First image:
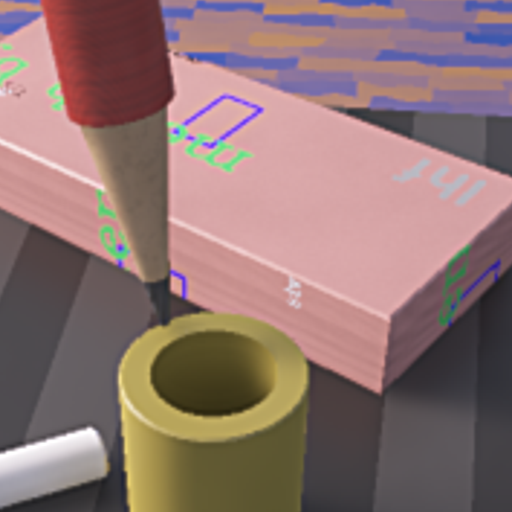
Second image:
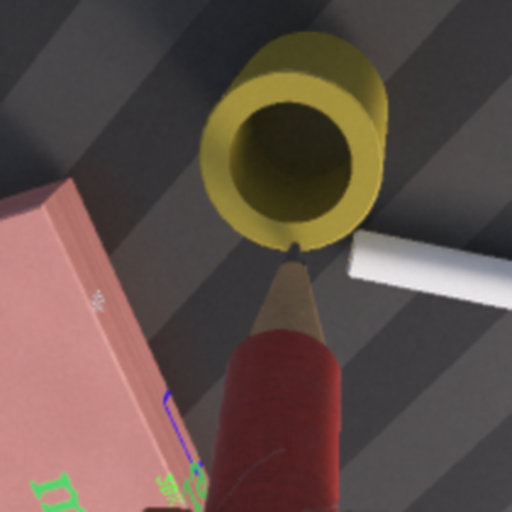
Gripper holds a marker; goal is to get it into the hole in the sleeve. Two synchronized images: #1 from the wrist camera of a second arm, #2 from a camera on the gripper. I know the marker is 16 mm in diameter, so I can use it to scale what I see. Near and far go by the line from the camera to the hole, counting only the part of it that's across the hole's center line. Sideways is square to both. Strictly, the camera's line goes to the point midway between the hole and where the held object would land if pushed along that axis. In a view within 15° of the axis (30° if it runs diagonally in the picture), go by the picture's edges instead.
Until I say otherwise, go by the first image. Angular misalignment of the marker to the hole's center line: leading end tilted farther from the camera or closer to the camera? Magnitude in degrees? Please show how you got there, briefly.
Leading end at (165, 324)
30 mm back along its center line: (130, 149)
If it were straight, that would be at (157, 160)
The difference has a component of 15.6 px farther from the camera
At about 3.85 px/mm, that's 15.6 / 3.85 = 4.1 mm
Its rear end leans asin(4.1 / 30) = 8° that way, so its leading end points closer to the camera
Answer: closer, 8°
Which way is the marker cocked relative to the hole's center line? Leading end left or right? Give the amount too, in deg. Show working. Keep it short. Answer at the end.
Leading end at (165, 324)
30 mm back along its center line: (130, 149)
If it were straight, that would be at (157, 160)
The difference has a component of 27.9 px left
At about 6.84 px/mm, that's 27.9 / 6.84 = 4.1 mm
Its rear end leans asin(4.1 / 30) = 8° that way, so its leading end points right
Answer: right, 8°
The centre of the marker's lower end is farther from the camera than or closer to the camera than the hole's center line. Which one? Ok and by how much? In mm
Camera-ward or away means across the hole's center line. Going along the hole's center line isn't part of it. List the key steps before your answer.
The first image: leading end at (165, 324), hole at (213, 372)
The second image: leading end at (295, 245), hole at (290, 163)
Let g be the gap along the axis, d the offset away from the first image's camera, and s the offset to the right in the first image
s ≈ -7.6 mm
In the first image it looks 7.9 mm out along the axis: 0.75 g + 0.67 d + 0.02 s = 7.9
In the second image it looks 12.4 mm out along the axis: 0.27 g + 0.95 d - 0.15 s = 12.4
Solving: g = 0.2 mm, d = 11.8 mm
Answer: farther, 11.8 mm
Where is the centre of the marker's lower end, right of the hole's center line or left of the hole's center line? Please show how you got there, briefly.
Leading end at (165, 324), hole at (213, 372)
Gap along the axis ≈ 0.3 mm
Pushed straight in, it lands at (165, 325)
Its miss has a component of 47.3 px left
Scale that way ≈ 6.24 px/mm
Offset = 47.3 / 6.24 = 7.6 mm
Answer: left
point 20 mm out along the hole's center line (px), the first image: (213, 267)
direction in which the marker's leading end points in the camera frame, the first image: [0.19, 0.73, 0.66]
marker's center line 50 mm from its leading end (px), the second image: (278, 434)
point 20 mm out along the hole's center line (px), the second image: (277, 198)
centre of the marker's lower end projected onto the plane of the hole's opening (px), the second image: (295, 245)
